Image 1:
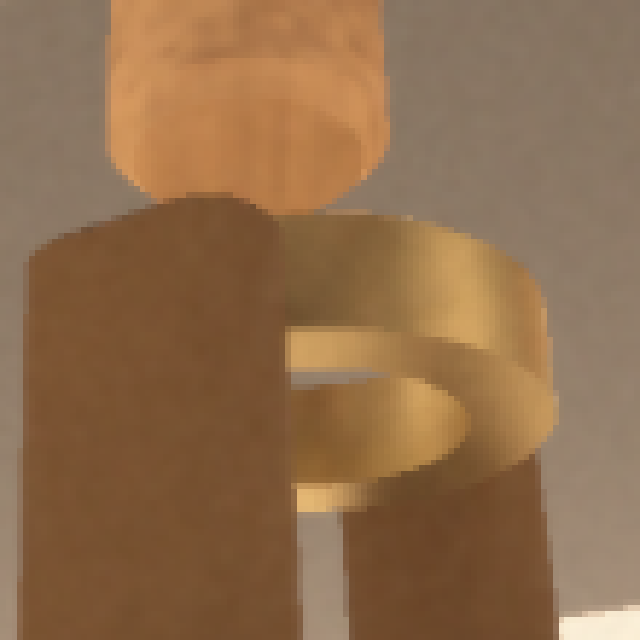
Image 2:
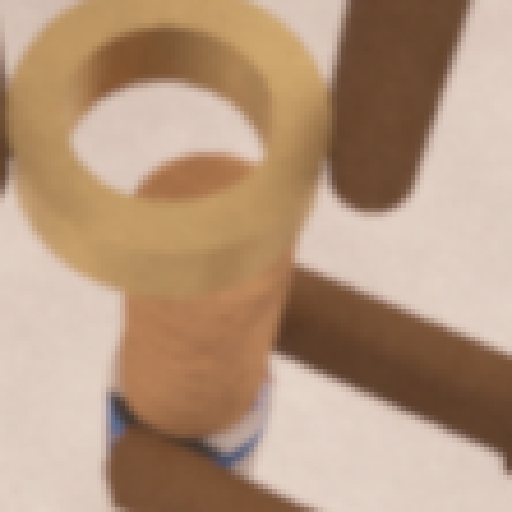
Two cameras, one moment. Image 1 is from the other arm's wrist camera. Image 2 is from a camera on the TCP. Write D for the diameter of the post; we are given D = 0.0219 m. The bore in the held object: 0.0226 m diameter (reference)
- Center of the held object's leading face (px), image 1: (312, 325)
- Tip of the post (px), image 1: (248, 163)
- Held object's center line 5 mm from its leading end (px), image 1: (314, 385)
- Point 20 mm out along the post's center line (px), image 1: (253, 401)
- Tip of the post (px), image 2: (213, 216)
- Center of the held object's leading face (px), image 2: (166, 165)
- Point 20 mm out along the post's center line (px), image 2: (230, 103)
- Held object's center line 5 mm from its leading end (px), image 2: (168, 135)
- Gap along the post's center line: 11.6 mm
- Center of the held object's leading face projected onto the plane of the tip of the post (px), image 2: (161, 226)
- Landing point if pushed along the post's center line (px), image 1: (307, 195)
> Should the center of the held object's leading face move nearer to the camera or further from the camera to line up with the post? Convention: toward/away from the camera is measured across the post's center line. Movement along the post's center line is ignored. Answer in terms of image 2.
Further
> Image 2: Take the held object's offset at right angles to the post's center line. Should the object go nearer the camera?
No
